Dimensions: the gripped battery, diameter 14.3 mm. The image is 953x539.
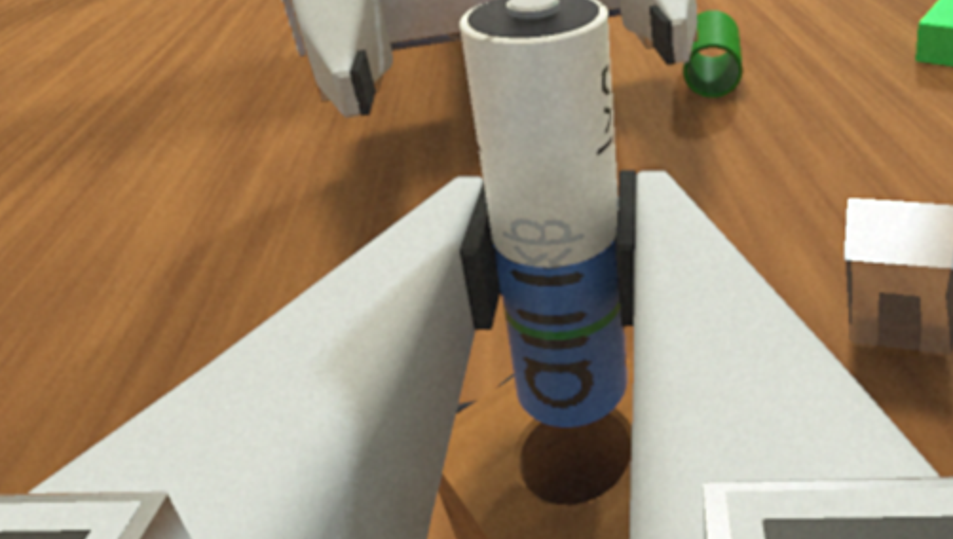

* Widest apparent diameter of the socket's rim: 116 px
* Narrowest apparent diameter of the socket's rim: 94 px
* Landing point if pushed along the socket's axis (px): (581, 427)
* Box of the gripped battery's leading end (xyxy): [516, 343, 627, 429]

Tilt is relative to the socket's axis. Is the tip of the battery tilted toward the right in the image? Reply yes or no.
no

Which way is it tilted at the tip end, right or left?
left
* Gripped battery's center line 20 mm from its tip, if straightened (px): (546, 261)

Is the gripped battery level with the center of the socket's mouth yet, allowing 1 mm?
No
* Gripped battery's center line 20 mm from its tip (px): (559, 259)
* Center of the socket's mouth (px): (574, 449)

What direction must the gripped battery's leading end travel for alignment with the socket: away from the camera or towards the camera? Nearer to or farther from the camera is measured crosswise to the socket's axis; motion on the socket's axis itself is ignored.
Towards

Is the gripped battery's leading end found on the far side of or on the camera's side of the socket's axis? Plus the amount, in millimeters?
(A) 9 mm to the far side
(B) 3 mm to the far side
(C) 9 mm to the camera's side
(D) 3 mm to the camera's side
B
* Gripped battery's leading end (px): (572, 383)
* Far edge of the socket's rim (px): (565, 405)
